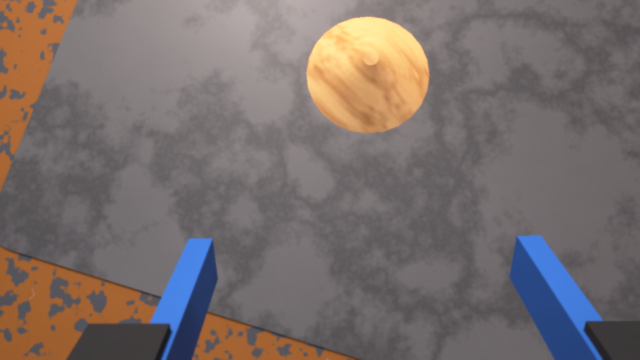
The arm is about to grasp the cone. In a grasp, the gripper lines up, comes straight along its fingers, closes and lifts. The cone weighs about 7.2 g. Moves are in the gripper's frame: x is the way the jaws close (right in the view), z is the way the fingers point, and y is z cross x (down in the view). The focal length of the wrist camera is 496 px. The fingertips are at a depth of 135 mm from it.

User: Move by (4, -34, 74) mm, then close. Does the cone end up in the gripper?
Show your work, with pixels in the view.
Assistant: Open fingertips: (257, 69) and (470, 66)
Their height above the table: 17 mm
Way in: clear.
Between the pads: nothing. They close 2 mm short of it.
Answer: No.

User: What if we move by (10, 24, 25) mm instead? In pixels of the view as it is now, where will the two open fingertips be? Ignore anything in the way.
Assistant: (267, 272) and (505, 270)

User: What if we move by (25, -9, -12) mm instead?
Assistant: (304, 251) and (638, 249)

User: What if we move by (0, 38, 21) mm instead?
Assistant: (240, 315) and (474, 314)

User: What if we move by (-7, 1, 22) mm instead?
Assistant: (208, 220) and (464, 218)

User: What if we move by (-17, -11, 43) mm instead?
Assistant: (189, 159) and (423, 156)

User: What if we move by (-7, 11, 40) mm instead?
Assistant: (222, 217) and (448, 215)
